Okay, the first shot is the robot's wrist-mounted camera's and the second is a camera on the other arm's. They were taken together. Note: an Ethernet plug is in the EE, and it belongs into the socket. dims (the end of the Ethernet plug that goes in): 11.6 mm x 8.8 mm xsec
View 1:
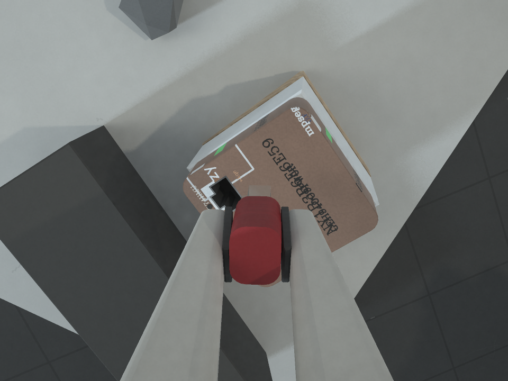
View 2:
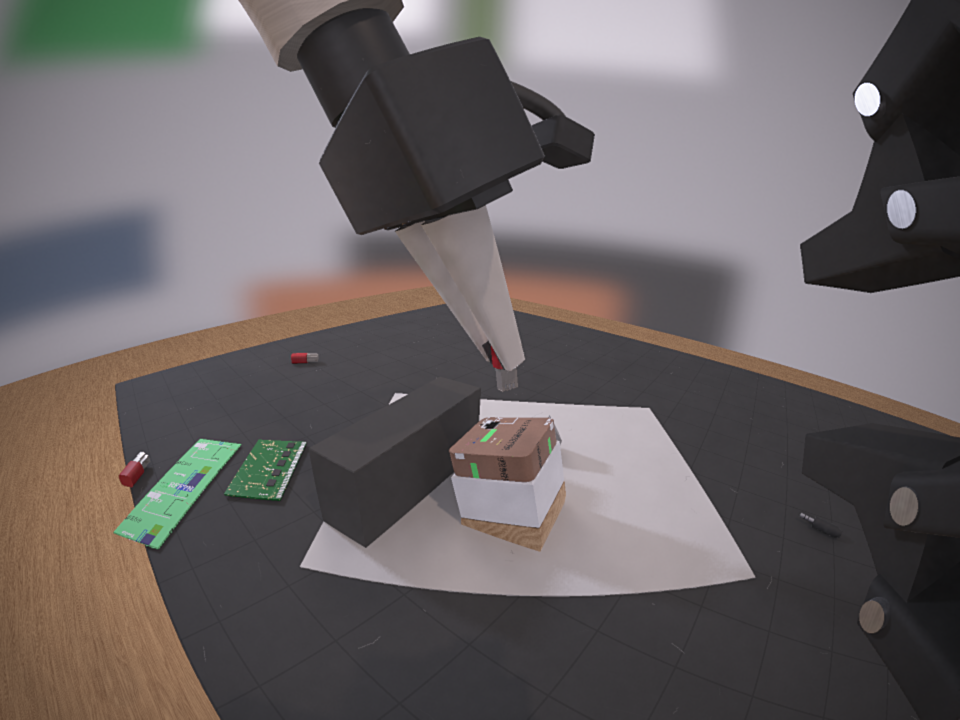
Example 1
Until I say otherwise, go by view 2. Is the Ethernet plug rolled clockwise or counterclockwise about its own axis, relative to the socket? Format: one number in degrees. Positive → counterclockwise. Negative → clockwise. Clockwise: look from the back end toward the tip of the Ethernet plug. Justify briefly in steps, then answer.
Across its tip, its midline runs from [500, 390] to [515, 386]
Matched to the socket, that would run from [504, 391] to [511, 385]
So it's rolled about 36° clockwise
Answer: -36
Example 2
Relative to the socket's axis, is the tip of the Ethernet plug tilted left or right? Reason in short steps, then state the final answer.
Tip at [507, 388]
10 mm back along its center line: [506, 373]
If it were straight, that would be at [505, 373]
The difference has a component of 1.2 px right
At about 1.57 px/mm, that's 1.2 / 1.57 = 0.8 mm
Its back end leans asin(0.8 / 10) = 5° that way, so its tip points left
Answer: left
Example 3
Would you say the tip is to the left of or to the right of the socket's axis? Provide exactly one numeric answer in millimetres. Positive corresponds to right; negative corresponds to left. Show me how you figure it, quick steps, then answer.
Tip at [507, 388], socket at [492, 425]
Gap along the axis ≈ 27.2 mm
Pushed straight in, it lands at [514, 426]
Its miss has a component of 21.3 px right
Scale that way ≈ 1.48 px/mm
Offset = 21.3 / 1.48 = 14.4 mm
Answer: 14.4
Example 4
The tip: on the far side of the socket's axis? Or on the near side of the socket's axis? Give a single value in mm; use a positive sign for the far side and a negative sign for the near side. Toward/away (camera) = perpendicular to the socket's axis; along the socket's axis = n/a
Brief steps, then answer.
View 2: tip at [507, 388], socket at [492, 425]
View 1: tip at [259, 203], socket at [227, 194]
Let g be the gap along the axis, d the offset away from view 2's camera, and s the offset to the right in view 2
s ≈ 14.4 mm
In view 2 it looks 21.5 mm out along the axis: 0.92 g + 0.39 d - 0.01 s = 21.5
In view 1 it looks 10.0 mm across the axis (right is positive): -1.0 d + 0.08 s = 10.0
Solving: g = 27.3 mm, d = -8.8 mm
Answer: -8.8
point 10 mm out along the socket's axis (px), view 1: [223, 205]
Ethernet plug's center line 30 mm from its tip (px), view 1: [256, 243]
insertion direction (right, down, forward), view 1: [0.10, -0.36, 0.93]
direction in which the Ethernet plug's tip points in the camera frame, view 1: [0.04, -0.31, 0.95]
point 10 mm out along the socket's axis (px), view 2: [489, 411]
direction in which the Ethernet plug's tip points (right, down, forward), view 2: [0.10, 0.96, 0.27]
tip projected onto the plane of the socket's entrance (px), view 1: [267, 173]
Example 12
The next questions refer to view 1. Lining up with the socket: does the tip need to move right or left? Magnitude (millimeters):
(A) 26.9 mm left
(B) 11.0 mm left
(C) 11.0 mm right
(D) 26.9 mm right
B
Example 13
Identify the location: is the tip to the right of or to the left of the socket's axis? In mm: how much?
right, 11.0 mm
